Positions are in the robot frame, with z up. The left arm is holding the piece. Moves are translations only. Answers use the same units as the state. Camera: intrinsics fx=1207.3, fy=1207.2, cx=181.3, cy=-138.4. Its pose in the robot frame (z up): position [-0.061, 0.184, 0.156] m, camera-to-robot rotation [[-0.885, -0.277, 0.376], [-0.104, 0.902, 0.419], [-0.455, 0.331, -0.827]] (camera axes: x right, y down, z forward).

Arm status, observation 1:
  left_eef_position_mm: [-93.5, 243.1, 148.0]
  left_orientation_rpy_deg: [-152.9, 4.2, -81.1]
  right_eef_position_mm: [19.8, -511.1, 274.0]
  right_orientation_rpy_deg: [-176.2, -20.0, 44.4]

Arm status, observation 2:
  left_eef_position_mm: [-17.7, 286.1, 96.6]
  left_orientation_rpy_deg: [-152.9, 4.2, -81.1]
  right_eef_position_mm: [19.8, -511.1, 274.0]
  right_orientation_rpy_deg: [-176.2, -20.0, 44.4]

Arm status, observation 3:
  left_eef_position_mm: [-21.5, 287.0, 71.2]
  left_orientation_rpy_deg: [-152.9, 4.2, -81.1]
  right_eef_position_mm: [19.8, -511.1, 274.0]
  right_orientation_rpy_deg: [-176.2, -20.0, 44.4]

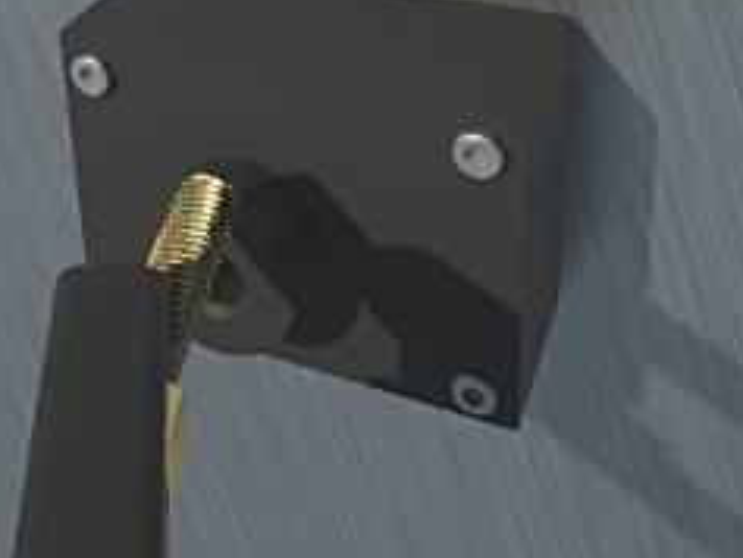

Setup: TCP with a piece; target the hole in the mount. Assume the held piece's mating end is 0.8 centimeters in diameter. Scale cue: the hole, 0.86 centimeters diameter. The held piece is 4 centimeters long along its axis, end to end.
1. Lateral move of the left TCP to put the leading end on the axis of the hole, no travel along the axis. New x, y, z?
[-22.6, 302.9, 71.2]
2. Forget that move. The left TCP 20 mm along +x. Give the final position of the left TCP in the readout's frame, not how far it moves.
[-1.5, 287.0, 71.2]
